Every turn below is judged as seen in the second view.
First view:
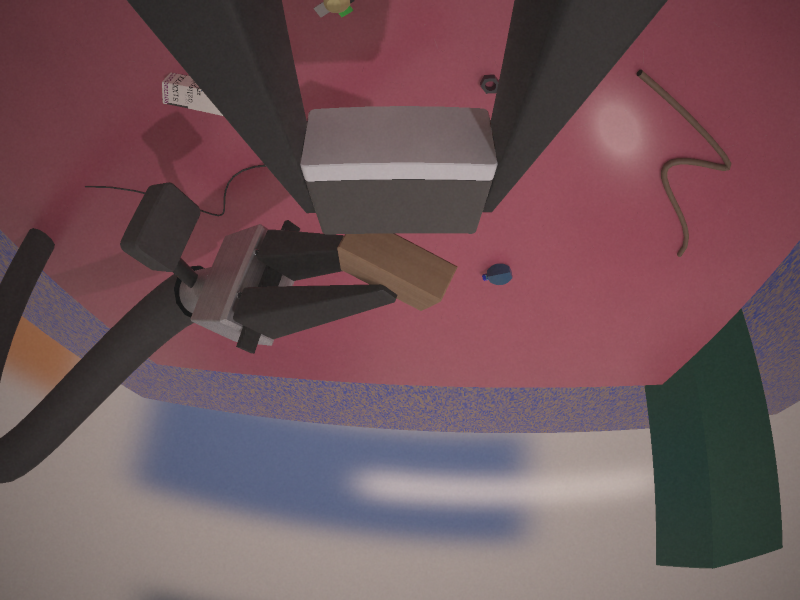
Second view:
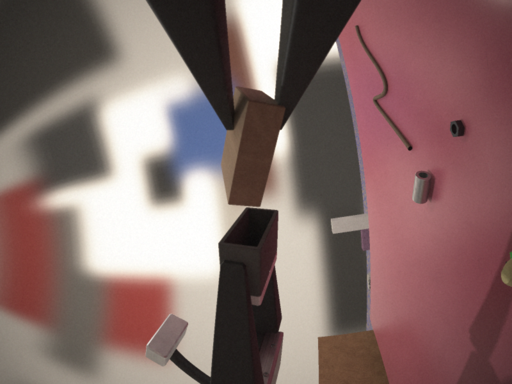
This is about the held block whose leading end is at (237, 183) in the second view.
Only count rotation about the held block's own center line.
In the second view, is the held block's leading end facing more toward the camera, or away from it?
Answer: away
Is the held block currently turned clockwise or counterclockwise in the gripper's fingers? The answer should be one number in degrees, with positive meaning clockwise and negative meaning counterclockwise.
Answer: -11
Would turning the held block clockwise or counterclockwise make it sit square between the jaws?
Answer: clockwise
